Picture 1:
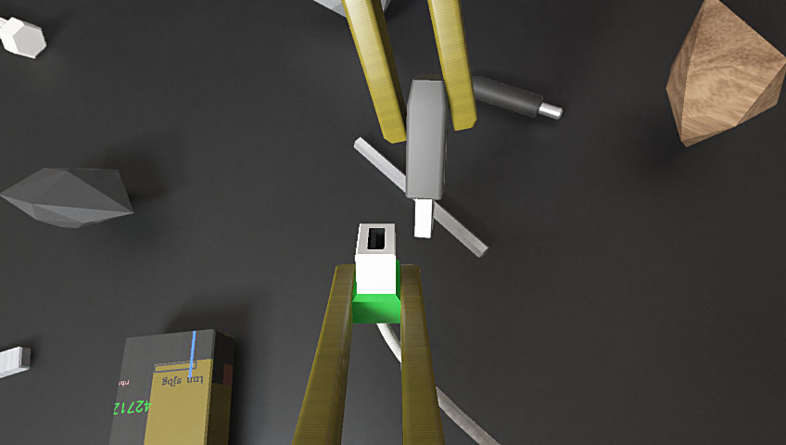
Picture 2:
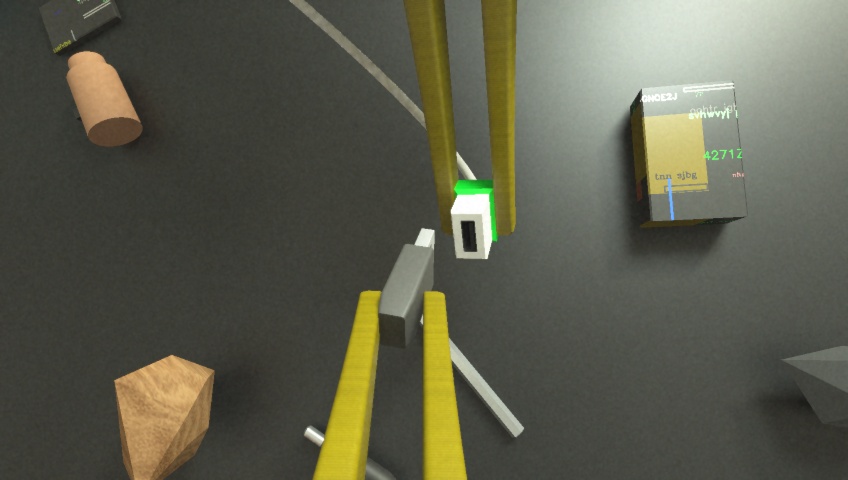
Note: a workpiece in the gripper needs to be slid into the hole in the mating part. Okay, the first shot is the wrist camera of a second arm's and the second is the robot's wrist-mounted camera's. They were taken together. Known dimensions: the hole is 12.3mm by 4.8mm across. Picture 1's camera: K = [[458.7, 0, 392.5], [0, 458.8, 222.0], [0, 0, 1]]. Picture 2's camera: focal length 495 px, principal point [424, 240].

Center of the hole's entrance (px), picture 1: [376, 238]
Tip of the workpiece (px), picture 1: [424, 228]
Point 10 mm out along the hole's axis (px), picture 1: [375, 206]
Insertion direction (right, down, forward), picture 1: [0.00, 0.88, 0.47]
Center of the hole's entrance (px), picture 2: [469, 236]
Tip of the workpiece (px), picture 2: [427, 243]
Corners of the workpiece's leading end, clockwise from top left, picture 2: [421, 227], [434, 229], [434, 258], [421, 256]
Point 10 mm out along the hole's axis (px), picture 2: [463, 252]
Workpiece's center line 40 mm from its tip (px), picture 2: [394, 326]
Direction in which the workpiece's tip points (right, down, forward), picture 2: [0.24, -0.57, 0.79]
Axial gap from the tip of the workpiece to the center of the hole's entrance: 2.3 mm
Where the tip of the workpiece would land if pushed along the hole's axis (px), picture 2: [429, 239]
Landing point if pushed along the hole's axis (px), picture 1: [424, 235]

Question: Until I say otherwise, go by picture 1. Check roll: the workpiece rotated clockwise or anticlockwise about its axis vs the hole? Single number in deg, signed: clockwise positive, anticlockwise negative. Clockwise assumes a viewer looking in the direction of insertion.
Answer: +9

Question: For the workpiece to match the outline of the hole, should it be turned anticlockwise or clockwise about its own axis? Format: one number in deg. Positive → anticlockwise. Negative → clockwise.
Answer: +9

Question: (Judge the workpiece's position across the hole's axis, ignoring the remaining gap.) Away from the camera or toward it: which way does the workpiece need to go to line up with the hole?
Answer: toward

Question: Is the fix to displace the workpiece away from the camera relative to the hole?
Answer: No

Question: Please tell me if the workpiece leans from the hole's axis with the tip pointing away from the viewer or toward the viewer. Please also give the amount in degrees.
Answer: Toward, 3°

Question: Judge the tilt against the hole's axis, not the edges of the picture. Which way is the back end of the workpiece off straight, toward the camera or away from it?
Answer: Away from the camera, by 3°.

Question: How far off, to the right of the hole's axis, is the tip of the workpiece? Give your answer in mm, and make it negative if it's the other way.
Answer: +13.9

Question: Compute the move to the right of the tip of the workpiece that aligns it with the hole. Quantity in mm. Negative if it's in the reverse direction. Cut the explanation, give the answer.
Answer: -13.9

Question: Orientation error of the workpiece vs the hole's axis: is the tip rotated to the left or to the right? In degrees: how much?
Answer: 0°

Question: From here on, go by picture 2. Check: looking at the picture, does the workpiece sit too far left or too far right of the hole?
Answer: Too far left

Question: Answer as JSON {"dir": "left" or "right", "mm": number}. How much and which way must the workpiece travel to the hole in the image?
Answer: {"dir": "right", "mm": 12.0}

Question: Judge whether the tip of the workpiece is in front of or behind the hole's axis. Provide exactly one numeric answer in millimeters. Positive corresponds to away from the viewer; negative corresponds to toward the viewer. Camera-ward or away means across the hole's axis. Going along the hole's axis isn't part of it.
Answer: +7.2

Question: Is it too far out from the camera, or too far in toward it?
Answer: Too far out from the camera, 7.2 mm.
